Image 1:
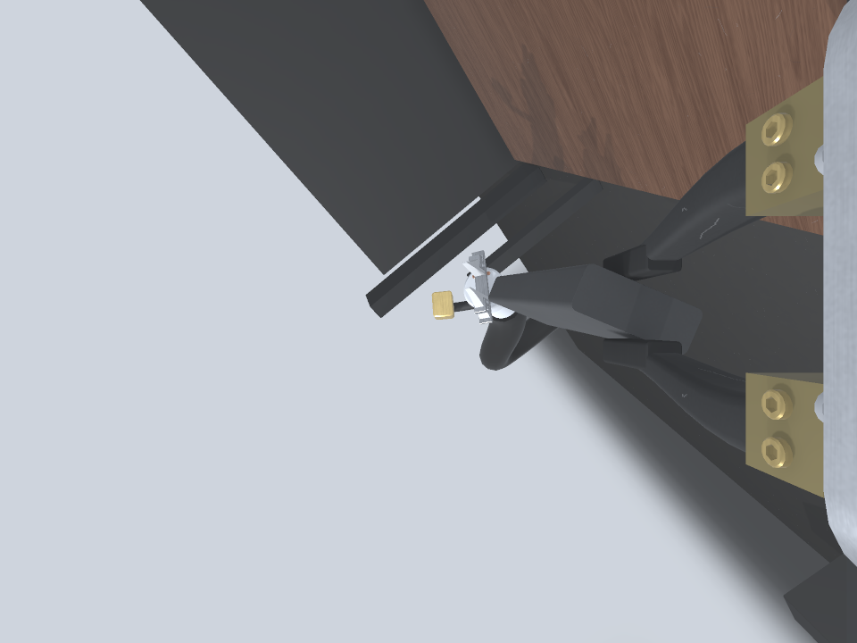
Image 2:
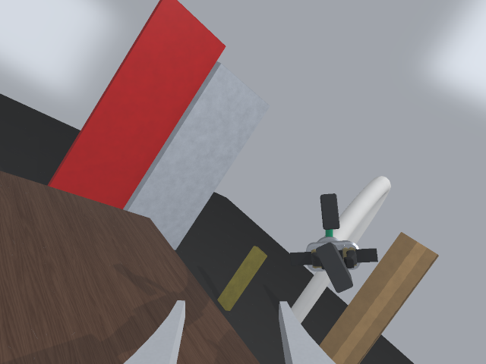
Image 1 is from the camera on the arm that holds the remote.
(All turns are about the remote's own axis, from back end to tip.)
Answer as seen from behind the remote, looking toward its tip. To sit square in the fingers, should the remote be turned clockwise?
no
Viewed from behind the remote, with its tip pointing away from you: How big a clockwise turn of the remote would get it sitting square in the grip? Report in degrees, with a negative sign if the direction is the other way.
-21.5
